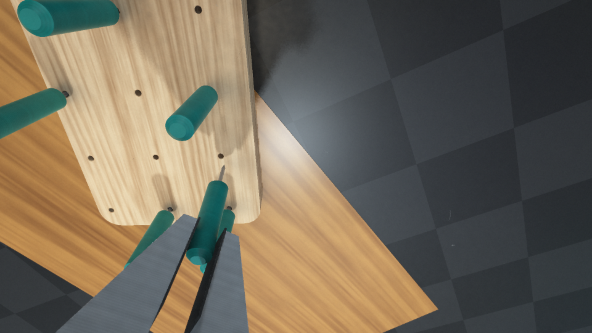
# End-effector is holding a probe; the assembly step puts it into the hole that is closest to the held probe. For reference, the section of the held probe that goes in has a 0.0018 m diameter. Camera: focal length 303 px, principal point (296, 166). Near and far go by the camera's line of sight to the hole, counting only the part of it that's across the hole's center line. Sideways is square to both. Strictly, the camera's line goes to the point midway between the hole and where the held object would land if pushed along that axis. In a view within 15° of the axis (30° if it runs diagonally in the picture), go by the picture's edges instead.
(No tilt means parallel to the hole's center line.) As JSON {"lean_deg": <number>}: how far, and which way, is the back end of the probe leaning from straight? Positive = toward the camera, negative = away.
{"lean_deg": -6.7}
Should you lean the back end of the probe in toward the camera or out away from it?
toward
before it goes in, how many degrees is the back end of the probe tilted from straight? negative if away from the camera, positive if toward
-6.7°
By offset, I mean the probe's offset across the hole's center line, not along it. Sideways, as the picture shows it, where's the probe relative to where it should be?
Too far right
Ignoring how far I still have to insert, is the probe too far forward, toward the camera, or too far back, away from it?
It's too far back.
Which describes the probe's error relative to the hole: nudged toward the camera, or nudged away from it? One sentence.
It's nudged away from the camera.
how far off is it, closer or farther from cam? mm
farther, 1.0 mm
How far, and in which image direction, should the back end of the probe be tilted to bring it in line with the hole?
4.2° to the left
